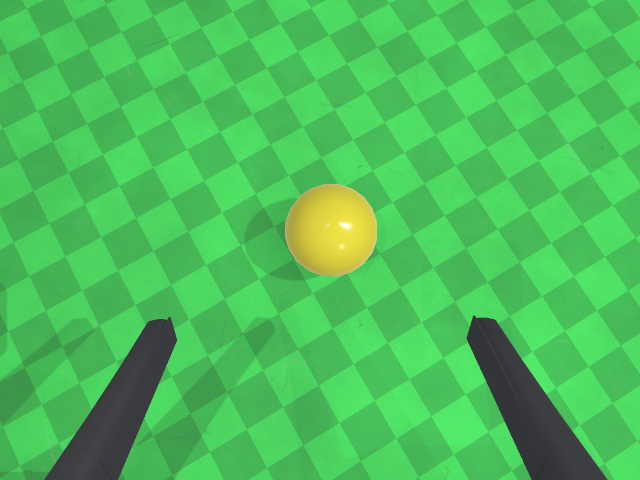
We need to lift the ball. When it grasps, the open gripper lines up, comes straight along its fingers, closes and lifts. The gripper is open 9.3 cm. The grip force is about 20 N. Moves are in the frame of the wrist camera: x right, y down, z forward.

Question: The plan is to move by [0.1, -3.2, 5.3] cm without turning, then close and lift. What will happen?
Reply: The fingers miss it, and close on air.

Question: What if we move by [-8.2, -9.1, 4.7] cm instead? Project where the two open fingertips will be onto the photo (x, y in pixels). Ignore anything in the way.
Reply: [30, 95] and [241, 95]

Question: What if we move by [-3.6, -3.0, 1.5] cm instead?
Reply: [89, 232] and [350, 232]
